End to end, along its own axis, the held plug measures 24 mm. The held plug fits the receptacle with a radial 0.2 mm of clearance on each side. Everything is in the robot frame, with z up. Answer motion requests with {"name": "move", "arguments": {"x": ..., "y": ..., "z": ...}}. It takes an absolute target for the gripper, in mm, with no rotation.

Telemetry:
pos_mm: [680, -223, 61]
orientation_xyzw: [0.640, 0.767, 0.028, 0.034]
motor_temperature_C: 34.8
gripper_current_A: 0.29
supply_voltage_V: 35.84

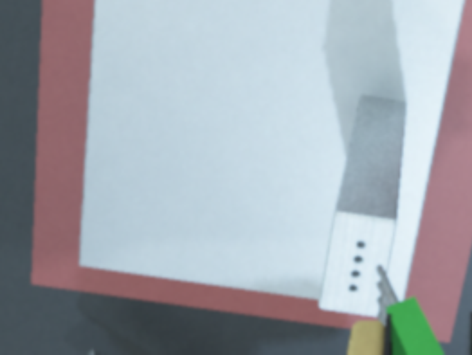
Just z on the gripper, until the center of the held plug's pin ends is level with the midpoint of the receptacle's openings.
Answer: {"name": "move", "arguments": {"x": 680, "y": -223, "z": 50}}
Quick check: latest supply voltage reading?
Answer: 35.84 V
